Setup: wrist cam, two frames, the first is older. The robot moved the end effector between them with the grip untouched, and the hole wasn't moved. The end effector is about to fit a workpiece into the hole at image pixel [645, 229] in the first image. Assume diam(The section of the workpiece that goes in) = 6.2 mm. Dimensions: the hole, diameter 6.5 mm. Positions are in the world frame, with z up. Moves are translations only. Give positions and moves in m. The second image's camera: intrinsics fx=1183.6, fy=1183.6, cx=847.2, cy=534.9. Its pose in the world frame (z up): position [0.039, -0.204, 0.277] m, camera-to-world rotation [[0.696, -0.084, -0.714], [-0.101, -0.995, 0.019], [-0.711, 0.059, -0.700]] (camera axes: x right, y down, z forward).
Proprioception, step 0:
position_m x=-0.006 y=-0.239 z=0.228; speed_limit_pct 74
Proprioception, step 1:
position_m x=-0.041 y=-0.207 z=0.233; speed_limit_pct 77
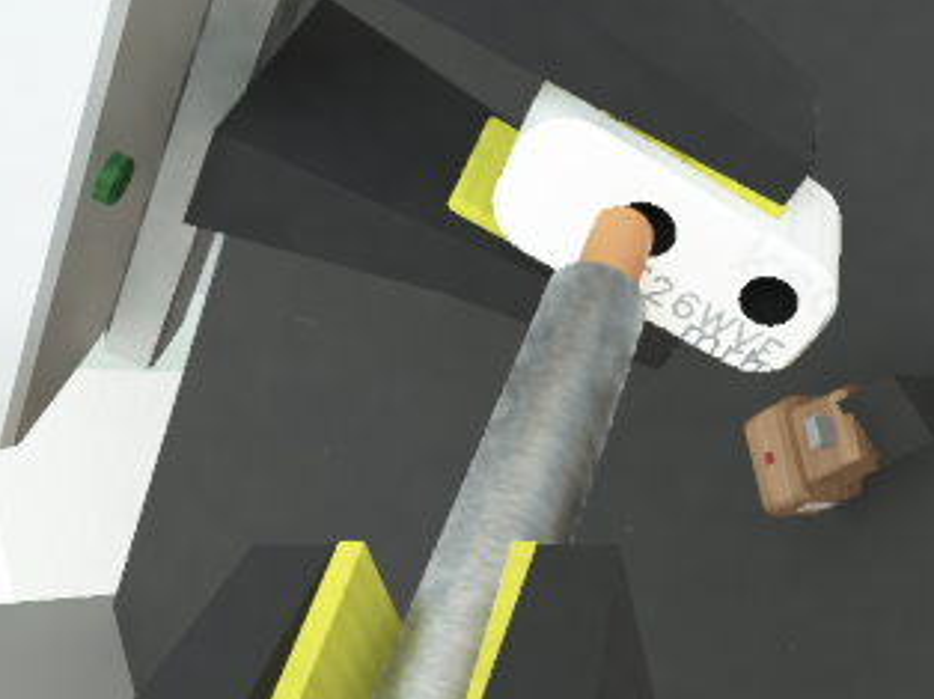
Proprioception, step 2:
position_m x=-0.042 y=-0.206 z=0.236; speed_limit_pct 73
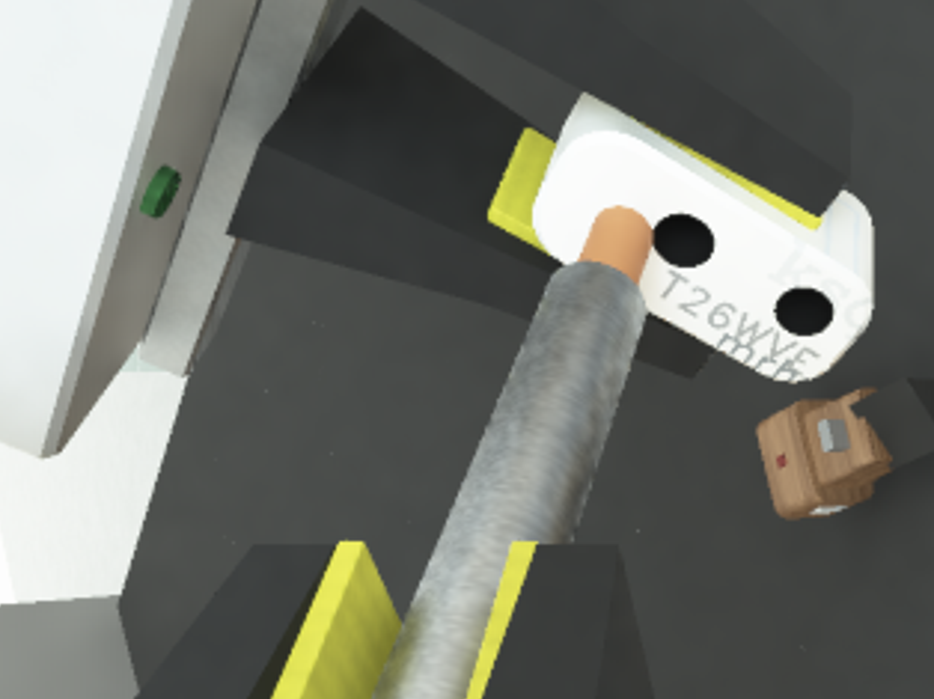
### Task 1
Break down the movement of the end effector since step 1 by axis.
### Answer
x=-0.001 y=0.001 z=0.003
